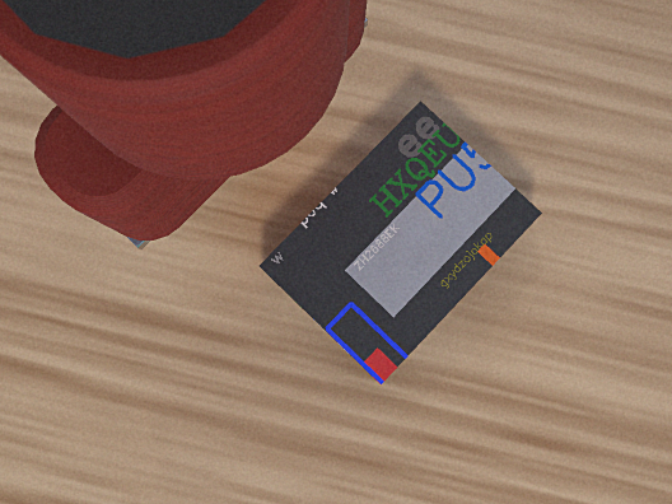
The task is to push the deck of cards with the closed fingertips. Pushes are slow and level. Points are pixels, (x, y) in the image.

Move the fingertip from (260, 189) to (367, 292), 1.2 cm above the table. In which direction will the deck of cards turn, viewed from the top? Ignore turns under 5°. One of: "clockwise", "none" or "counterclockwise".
counterclockwise
